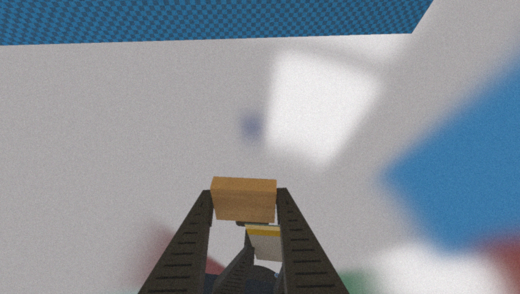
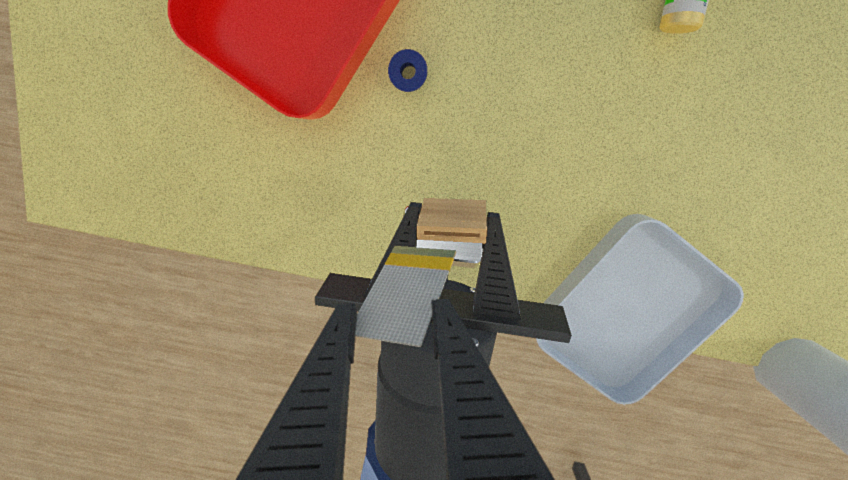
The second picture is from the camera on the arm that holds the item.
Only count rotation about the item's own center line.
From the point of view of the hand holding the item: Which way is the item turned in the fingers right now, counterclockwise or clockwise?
counterclockwise
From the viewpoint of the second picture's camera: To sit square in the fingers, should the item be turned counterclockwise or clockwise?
clockwise
